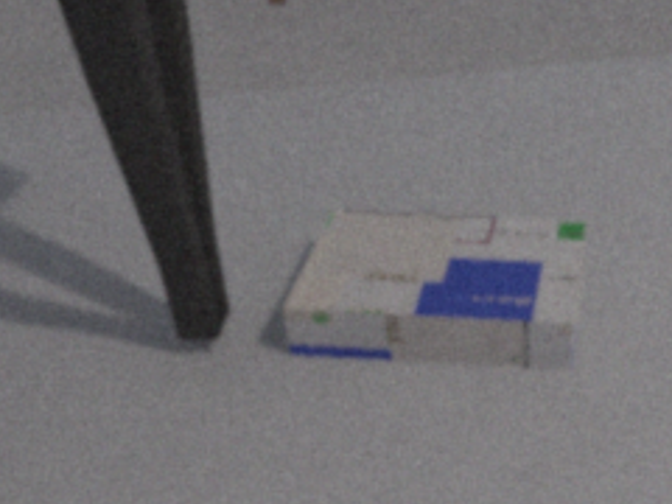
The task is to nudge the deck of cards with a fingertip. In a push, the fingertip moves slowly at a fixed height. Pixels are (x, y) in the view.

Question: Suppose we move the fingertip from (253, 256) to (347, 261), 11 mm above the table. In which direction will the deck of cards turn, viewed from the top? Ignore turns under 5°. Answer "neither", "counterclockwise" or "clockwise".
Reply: neither
